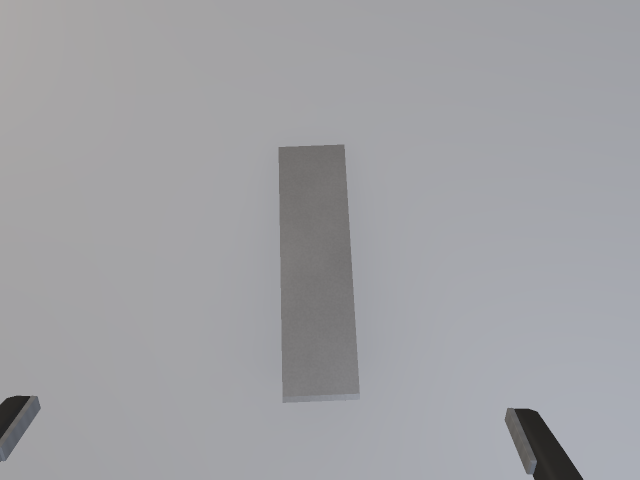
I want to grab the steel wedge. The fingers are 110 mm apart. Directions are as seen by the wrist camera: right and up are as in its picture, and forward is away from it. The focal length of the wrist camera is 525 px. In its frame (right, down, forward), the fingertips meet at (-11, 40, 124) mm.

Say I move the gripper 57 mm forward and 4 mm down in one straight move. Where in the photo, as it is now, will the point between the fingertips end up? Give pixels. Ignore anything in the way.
(287, 366)

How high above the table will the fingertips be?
24 mm

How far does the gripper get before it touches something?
All the way

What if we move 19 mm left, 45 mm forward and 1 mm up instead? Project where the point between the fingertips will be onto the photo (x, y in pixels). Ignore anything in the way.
(227, 358)

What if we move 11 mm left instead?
(225, 407)
